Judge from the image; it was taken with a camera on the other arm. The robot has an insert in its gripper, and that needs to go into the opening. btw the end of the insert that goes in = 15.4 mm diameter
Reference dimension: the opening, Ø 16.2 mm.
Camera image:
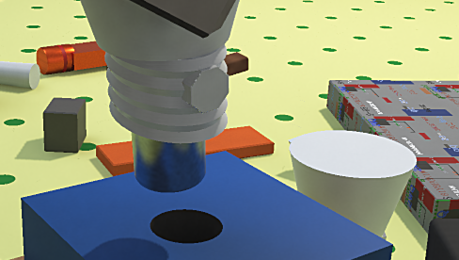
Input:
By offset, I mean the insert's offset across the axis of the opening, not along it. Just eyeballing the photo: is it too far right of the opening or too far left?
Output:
It's too far left.
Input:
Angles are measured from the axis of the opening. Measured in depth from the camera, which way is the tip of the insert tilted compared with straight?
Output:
Away from the camera
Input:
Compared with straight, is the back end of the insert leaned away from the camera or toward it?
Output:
Toward the camera
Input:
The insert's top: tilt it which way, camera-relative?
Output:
Away from the camera.
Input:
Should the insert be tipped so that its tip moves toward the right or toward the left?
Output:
Its tip should move toward the left.
